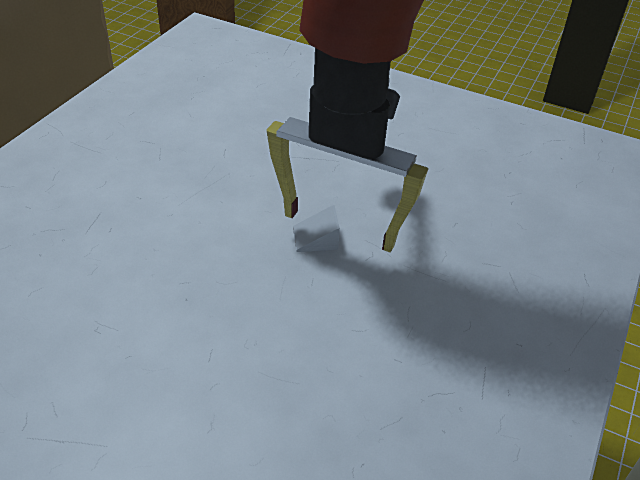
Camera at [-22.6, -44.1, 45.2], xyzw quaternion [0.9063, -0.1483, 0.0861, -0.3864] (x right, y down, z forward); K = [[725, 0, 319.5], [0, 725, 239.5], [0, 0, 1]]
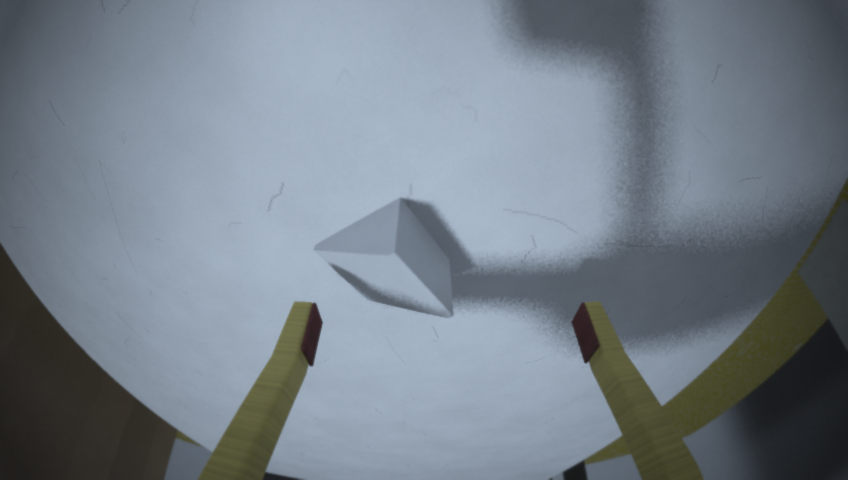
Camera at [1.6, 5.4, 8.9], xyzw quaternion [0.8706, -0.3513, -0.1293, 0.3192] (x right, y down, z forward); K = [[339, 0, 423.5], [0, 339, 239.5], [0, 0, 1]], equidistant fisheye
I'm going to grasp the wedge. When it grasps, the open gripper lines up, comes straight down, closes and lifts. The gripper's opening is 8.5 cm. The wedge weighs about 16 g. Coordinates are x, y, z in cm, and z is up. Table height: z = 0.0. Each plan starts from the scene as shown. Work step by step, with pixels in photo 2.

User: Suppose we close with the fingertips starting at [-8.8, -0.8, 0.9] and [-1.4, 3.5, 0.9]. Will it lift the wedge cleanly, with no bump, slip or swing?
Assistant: Open fingertips: [349, 328] and [391, 141]
Their height above the table: 0.9 cm
Way in: clear.
The fingers overlap it by 1.6 cm from their tips.
They meet a corner or a slope.
That's too steep for friction to hold.
Answer: No

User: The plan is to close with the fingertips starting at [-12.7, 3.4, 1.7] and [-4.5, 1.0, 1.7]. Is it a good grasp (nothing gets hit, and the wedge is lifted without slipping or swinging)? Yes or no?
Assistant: Open fingertips: [223, 330] and [380, 272]
Their height above the table: 1.7 cm
Way in: a finger hits the wedge at [393, 269].
Answer: No
